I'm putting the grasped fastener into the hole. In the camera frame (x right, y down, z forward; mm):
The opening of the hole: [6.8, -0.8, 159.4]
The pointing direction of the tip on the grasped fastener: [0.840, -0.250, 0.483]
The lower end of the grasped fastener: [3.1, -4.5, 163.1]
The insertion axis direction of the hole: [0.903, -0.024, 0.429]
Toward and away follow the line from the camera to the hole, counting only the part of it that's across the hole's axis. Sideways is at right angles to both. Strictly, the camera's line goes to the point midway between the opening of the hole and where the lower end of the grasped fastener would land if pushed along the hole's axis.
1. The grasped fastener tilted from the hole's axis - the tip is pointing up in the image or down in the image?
Up
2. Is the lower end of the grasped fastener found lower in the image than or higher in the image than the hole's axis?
Higher
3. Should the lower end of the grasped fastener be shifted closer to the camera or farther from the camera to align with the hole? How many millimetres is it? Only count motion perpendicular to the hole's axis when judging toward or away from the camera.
Closer, 5.0 mm
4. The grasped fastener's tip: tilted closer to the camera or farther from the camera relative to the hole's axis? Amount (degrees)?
Farther, 4.6°
